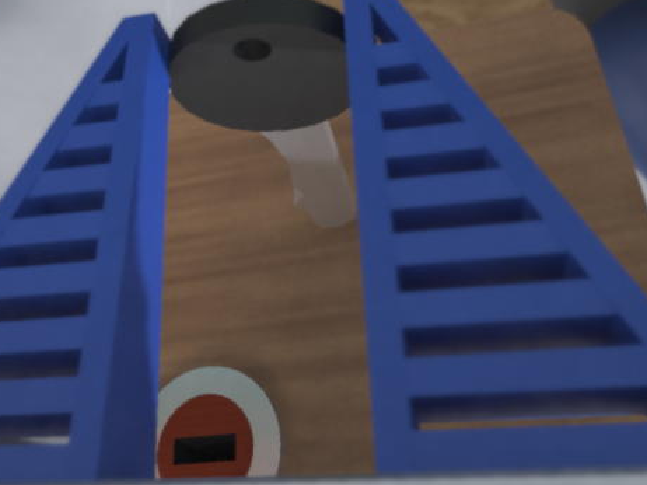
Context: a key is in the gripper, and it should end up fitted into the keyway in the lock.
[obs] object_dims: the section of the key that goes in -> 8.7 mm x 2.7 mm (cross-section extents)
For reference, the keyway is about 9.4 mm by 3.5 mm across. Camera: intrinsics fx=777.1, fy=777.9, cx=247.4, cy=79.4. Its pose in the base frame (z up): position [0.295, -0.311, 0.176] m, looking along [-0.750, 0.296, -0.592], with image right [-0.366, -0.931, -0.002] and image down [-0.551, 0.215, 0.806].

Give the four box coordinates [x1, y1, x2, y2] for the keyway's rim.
[173, 432, 236, 465]

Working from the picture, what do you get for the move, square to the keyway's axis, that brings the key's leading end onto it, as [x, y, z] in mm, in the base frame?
[0.0, 20.2, 31.2]

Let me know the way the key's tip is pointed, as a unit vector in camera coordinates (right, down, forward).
[0.25, 0.53, 0.81]

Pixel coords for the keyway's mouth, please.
x=204, y=449

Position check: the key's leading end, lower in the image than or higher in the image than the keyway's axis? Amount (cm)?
higher, 3.11 cm

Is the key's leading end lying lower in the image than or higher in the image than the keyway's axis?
higher

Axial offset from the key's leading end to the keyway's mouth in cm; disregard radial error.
0.04 cm

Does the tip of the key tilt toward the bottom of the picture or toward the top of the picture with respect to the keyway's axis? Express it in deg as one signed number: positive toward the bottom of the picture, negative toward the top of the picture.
-3

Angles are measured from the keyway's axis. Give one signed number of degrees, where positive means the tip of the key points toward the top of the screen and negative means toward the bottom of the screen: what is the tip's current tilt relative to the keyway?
3

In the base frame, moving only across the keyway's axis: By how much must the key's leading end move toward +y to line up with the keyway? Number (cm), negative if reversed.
2.02

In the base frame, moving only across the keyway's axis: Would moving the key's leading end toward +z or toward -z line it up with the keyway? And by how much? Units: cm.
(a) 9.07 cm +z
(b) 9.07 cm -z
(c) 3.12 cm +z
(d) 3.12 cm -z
c

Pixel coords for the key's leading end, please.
x=330, y=219

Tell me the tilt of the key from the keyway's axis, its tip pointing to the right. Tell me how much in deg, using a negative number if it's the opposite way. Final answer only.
-7

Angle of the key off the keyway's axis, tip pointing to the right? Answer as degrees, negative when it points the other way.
-7

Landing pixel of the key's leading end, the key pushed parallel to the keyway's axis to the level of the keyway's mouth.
x=330, y=220

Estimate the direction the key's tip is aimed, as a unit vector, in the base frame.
[-0.99, 0.12, -0.06]

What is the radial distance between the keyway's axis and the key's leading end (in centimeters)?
3.72 cm
